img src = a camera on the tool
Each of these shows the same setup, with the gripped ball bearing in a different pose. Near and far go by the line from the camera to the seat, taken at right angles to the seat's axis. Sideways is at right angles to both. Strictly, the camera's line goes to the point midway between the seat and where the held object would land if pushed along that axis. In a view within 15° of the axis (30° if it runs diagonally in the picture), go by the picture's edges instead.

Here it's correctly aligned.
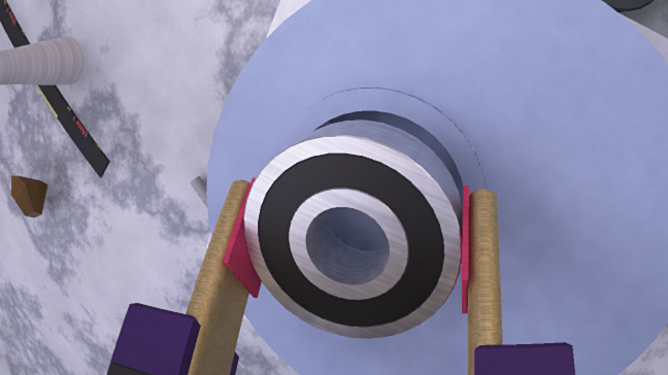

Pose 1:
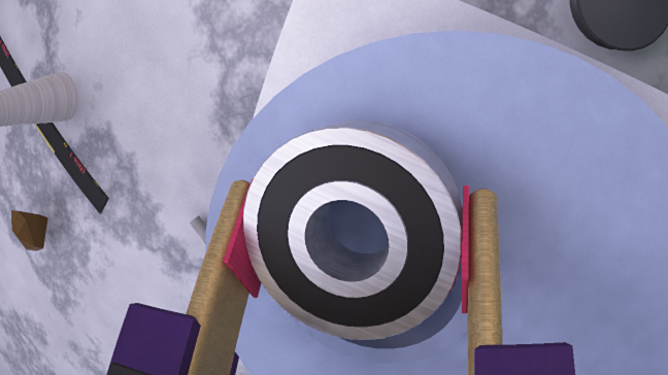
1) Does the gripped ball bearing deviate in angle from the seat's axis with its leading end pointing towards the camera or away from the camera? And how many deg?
Away, 5 deg
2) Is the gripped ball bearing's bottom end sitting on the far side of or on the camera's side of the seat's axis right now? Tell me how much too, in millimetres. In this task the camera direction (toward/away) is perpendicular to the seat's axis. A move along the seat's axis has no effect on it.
Camera's side, 16 mm
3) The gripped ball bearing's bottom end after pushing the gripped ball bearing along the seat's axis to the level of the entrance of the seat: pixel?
(367, 211)

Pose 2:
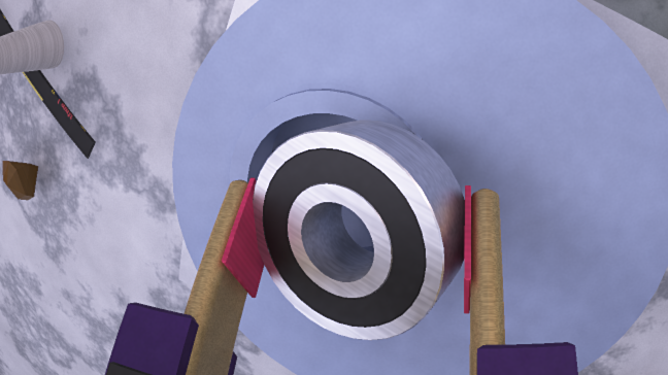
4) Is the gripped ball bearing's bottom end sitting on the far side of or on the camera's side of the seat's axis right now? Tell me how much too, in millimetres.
Camera's side, 7 mm
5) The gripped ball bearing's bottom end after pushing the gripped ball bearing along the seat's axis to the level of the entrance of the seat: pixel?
(379, 202)

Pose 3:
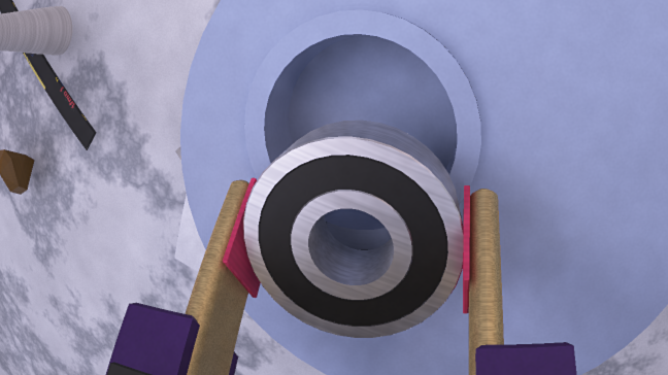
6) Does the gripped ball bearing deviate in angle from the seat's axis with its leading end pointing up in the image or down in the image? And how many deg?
Up, 1 deg
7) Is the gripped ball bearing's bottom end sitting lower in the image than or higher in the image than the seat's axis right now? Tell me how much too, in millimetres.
Lower, 19 mm
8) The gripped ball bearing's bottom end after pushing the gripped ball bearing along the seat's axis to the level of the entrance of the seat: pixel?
(364, 211)

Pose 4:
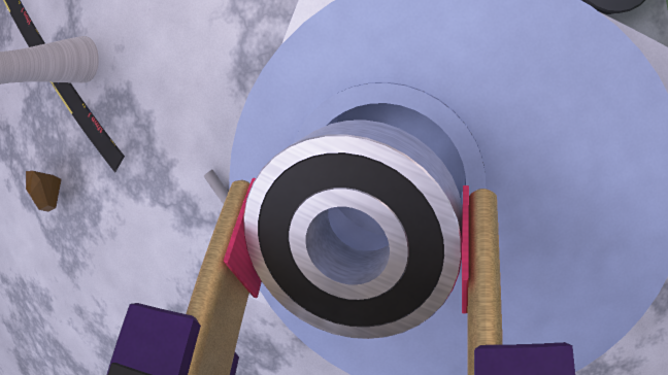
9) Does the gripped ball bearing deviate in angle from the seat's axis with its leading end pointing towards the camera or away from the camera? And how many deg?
0 deg
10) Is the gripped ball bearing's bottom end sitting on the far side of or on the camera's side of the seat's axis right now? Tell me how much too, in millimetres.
0 mm
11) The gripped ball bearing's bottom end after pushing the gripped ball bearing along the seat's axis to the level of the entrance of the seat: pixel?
(382, 185)

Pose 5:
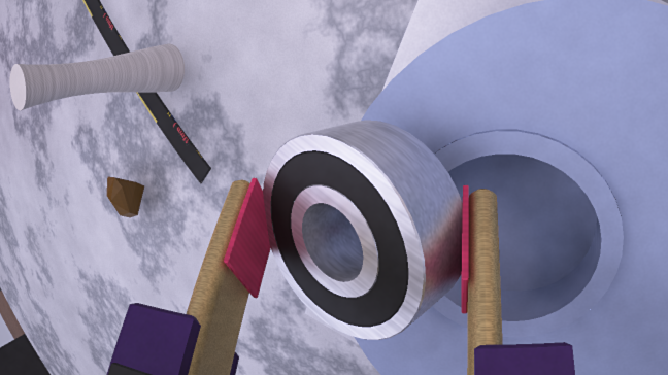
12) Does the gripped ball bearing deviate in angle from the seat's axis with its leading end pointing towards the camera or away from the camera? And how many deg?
Towards, 9 deg
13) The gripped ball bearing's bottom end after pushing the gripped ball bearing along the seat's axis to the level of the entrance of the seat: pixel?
(398, 200)

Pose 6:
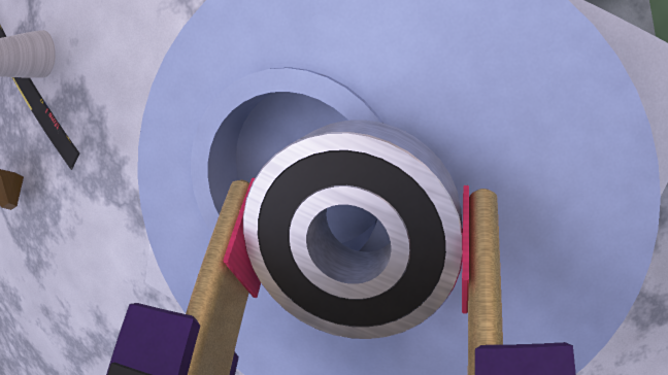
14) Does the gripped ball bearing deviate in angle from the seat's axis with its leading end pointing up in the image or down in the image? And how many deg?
Down, 2 deg
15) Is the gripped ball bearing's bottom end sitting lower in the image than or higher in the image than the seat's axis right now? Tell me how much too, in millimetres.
Lower, 6 mm
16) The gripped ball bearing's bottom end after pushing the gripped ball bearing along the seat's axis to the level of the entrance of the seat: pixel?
(365, 212)

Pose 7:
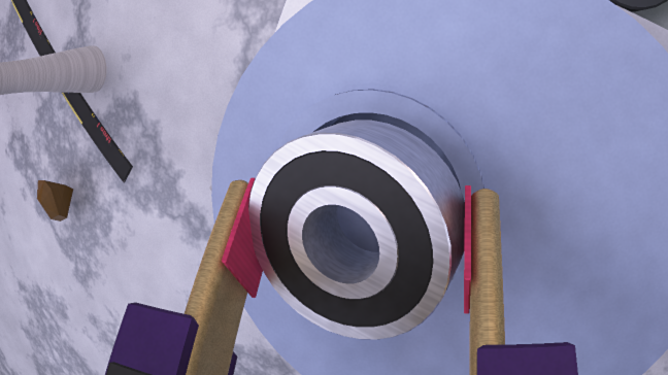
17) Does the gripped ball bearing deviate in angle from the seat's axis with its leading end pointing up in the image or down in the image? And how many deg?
0 deg
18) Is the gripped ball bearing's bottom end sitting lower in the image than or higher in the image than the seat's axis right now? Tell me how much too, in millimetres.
0 mm
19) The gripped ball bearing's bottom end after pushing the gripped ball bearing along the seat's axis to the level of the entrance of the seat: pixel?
(380, 204)
